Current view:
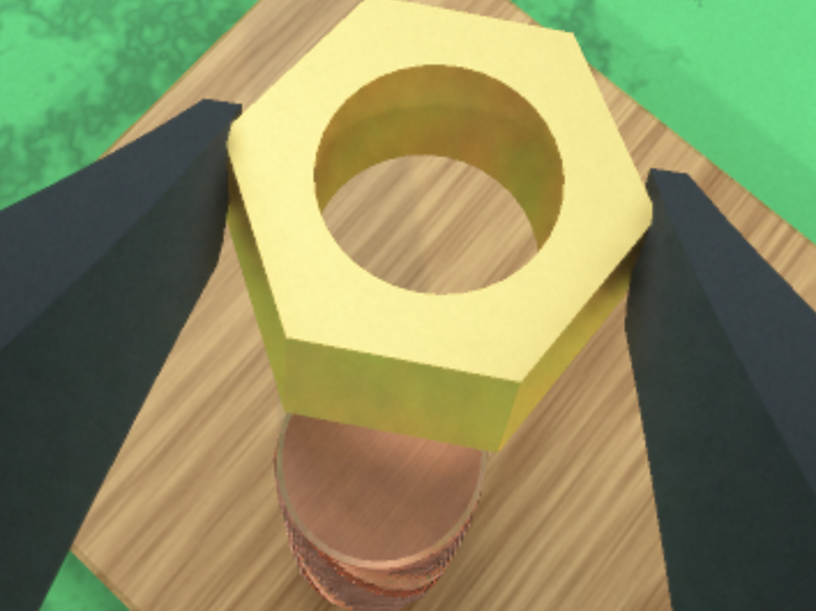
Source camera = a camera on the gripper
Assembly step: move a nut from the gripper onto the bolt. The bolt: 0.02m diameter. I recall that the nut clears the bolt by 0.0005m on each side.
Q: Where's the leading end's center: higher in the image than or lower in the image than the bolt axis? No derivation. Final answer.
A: higher

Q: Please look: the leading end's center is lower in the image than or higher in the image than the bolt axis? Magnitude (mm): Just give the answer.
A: 15.4 mm higher

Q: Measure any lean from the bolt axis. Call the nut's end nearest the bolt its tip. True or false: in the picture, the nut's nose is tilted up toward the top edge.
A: False

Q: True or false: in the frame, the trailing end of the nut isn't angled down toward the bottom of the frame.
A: True
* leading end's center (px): [425, 259]
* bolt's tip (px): [382, 453]
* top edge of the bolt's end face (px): [386, 351]
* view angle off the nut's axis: 24 deg
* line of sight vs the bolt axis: 9 deg

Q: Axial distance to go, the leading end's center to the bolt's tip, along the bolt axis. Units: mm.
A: Unclear when looking along the axis: probably 0 to 18 mm. A look from the side would help.
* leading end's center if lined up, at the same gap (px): [384, 436]
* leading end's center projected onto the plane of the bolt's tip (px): [421, 284]
